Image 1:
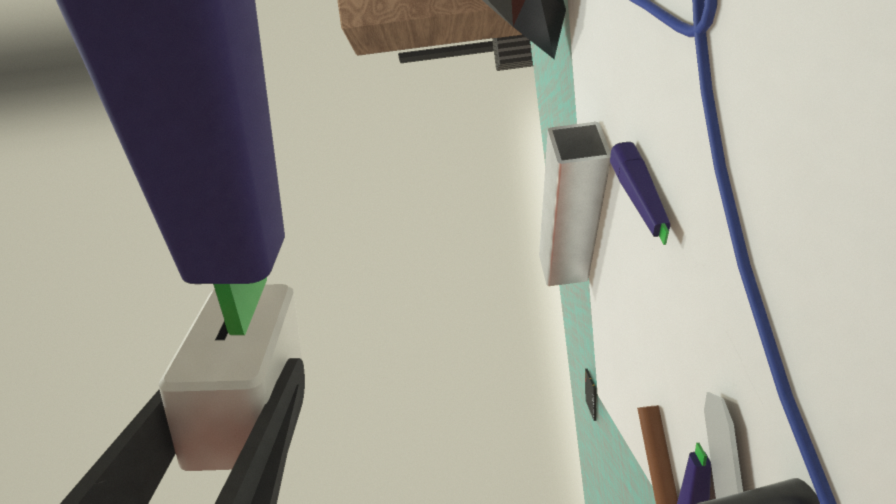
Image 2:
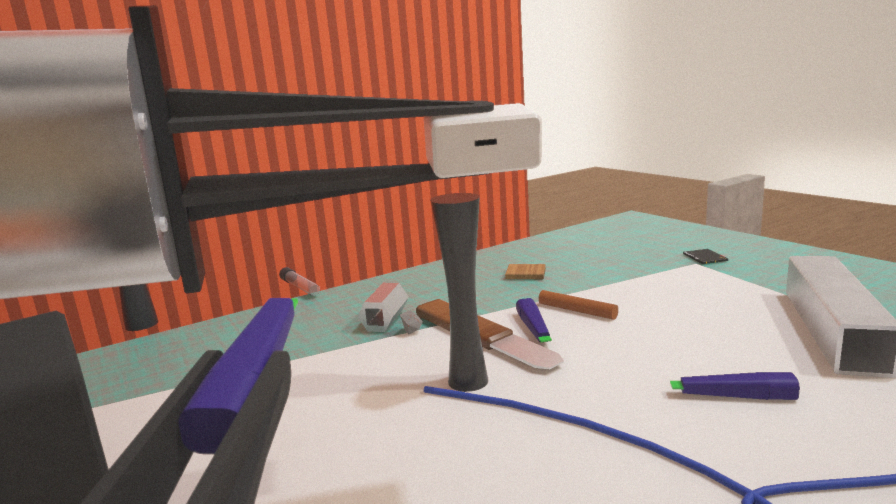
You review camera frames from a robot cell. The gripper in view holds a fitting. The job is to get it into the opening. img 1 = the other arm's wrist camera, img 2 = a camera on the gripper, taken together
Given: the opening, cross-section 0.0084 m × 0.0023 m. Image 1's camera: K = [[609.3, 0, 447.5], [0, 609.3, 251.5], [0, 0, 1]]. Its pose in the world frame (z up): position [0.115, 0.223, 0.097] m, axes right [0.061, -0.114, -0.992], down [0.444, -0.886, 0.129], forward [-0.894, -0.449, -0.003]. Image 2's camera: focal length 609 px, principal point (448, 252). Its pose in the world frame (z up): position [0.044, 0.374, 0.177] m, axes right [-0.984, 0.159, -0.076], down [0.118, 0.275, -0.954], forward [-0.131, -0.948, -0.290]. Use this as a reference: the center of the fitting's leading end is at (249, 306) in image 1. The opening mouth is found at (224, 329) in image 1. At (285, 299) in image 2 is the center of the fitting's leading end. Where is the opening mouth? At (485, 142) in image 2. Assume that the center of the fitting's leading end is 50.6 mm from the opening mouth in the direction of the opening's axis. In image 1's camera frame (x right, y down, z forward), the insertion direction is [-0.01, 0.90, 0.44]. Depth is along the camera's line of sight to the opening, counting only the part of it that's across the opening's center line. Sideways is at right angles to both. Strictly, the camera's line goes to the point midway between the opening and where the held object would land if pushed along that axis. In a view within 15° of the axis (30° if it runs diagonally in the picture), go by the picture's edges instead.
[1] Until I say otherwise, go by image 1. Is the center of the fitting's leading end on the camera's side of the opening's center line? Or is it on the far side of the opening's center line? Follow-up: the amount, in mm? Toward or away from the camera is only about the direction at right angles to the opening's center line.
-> Camera's side, 79.2 mm

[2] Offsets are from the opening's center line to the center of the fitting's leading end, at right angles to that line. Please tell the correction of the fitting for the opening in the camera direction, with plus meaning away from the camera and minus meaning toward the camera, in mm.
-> +79.2 mm

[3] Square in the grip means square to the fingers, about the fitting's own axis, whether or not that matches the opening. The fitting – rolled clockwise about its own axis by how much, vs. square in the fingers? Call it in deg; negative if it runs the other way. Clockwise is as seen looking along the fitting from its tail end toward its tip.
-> 0

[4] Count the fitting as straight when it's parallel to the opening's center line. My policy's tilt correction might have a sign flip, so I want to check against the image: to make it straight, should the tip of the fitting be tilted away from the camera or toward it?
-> The tip should be tilted toward the camera.
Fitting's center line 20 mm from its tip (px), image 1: (186, 76)
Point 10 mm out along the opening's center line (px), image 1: (217, 291)
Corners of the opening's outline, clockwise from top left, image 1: (224, 319), (234, 319), (224, 340), (214, 340)
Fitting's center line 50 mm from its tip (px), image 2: (230, 400)
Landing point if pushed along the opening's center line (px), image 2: (295, 237)

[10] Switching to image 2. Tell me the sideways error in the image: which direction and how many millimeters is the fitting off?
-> Left, 77.4 mm

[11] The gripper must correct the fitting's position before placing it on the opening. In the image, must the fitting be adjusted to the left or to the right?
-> To the right

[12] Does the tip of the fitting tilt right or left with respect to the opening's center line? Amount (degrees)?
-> Right, 9 degrees

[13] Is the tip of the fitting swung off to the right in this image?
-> Yes.
